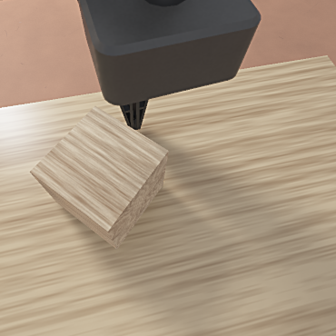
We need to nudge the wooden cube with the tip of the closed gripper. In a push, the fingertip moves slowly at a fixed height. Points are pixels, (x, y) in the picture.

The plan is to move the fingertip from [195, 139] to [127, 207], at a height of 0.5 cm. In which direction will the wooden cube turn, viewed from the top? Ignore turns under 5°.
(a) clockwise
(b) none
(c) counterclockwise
a
